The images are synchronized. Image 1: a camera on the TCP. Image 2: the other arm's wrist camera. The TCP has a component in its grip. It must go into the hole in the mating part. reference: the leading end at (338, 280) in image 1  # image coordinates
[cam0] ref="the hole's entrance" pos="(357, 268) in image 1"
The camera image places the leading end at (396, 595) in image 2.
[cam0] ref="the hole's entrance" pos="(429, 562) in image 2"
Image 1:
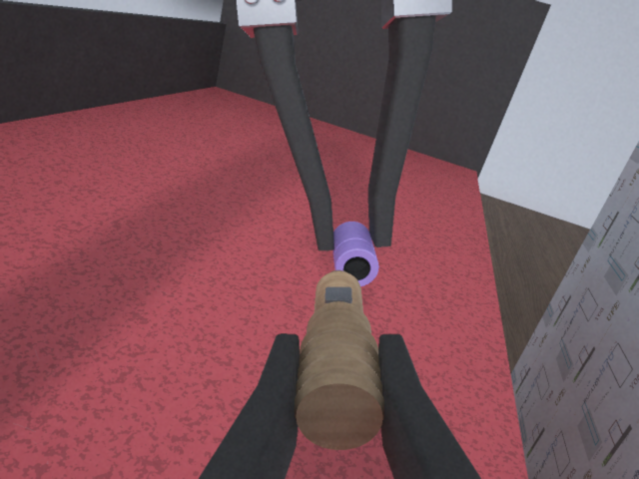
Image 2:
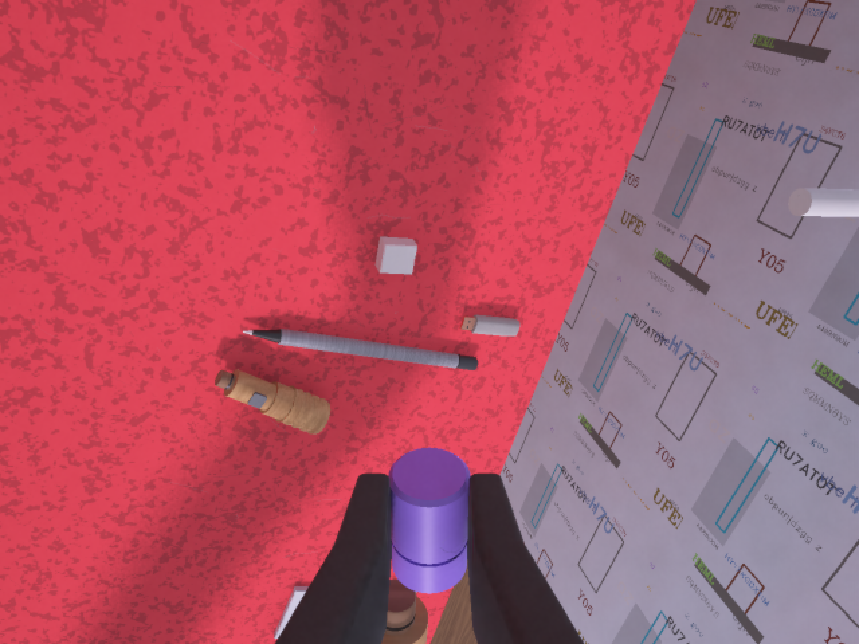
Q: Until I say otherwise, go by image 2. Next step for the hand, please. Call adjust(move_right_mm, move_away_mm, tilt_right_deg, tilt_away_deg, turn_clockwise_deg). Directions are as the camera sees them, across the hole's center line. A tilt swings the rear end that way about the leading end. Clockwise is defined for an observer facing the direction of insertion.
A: adjust(6.8, 0.7, 3, 2, 0)
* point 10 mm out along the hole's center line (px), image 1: (360, 283)
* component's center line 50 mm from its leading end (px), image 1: (339, 386)
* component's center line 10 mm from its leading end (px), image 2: (394, 626)
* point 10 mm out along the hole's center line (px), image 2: (429, 594)
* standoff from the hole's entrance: 8.9 mm
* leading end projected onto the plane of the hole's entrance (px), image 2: (394, 566)
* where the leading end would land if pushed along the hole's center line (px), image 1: (336, 267)
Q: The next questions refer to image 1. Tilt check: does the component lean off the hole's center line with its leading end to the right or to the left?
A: right
